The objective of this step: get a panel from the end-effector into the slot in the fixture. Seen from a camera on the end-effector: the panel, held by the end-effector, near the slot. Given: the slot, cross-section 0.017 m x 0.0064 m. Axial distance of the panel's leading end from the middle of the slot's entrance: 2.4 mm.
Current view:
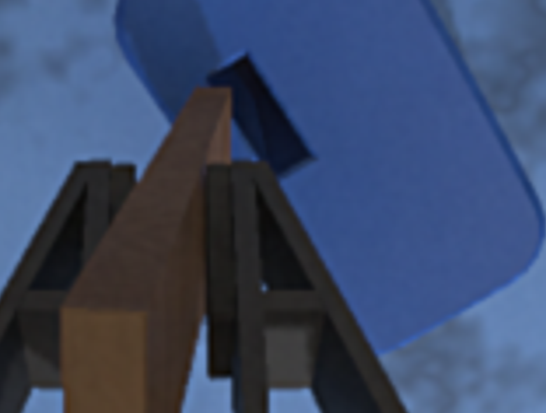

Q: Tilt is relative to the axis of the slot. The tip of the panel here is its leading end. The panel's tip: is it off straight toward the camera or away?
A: Away, by 10°.

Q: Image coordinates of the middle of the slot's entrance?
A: (260, 118)

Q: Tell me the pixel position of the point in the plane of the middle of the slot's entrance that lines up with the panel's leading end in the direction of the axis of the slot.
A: (212, 138)

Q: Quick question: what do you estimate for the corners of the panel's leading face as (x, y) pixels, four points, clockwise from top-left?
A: (196, 86), (231, 87), (229, 201), (194, 200)

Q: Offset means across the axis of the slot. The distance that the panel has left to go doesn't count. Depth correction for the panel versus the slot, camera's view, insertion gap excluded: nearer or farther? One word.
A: nearer

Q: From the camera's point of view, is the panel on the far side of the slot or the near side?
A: The far side

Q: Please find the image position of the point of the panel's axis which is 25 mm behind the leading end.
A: (198, 184)

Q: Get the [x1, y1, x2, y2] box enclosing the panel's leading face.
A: [194, 86, 231, 201]

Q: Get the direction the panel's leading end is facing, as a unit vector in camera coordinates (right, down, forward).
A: [0.10, -0.25, 0.96]

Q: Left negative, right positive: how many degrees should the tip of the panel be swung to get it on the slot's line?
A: -4°

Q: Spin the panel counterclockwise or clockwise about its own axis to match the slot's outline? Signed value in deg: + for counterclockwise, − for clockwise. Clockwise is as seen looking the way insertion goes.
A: 33

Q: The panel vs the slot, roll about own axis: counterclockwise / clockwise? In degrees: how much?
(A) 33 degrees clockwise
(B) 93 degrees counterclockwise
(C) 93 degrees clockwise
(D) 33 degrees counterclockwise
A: A

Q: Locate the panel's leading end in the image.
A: (213, 144)
